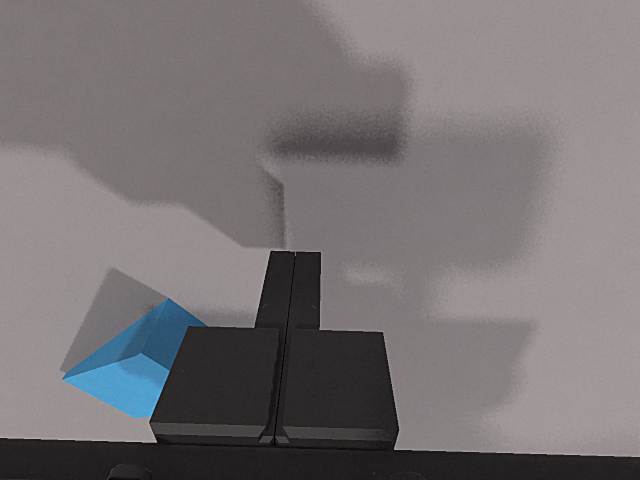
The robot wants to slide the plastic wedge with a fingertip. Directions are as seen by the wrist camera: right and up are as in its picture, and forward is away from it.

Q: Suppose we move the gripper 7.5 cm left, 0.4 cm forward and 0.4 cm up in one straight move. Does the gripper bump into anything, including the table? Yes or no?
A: No

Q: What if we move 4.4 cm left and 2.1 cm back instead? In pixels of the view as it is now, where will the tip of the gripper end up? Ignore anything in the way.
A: [61, 294]
